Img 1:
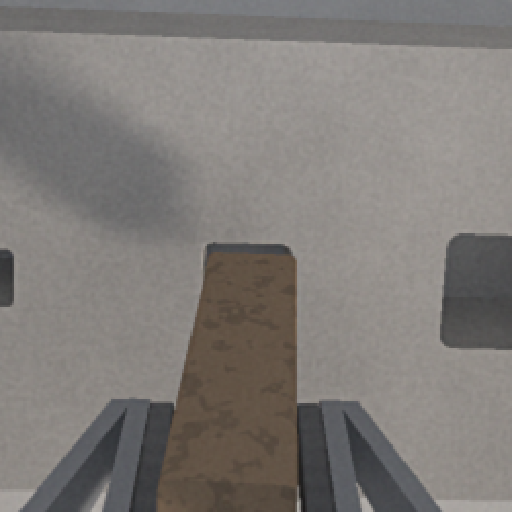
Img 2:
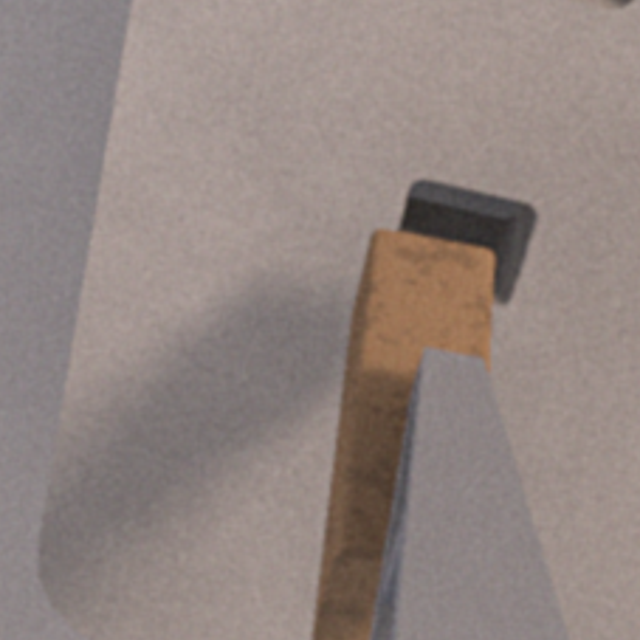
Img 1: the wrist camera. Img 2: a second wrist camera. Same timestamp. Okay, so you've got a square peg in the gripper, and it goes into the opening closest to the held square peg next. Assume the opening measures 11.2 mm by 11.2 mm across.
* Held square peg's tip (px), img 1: (251, 294)
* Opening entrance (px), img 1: (245, 285)
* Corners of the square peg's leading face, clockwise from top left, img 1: (208, 251), (297, 255), (294, 337), (207, 333)
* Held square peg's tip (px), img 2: (422, 287)
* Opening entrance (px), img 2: (460, 245)
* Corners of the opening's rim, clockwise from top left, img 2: (412, 177), (540, 207), (507, 310), (383, 281)
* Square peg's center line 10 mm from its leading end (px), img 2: (415, 364)
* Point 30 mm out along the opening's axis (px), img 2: (436, 464)
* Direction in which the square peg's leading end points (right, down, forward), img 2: [0.10, -0.60, 0.79]
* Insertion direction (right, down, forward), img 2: [0.13, -0.55, 0.83]
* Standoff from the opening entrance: 8.4 mm
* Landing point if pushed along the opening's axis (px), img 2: (429, 232)
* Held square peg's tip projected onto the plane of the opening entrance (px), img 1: (251, 263)
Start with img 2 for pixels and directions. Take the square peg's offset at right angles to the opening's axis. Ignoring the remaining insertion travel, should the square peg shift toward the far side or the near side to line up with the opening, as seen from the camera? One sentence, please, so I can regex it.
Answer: It should shift toward the far side.
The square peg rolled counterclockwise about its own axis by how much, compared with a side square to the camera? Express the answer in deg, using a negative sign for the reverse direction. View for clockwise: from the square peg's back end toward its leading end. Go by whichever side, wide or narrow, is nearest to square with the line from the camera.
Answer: -8
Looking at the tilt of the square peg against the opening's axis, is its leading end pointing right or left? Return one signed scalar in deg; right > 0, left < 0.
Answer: -2
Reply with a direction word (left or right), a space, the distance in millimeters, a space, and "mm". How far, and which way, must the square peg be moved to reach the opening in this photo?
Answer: right 2.8 mm
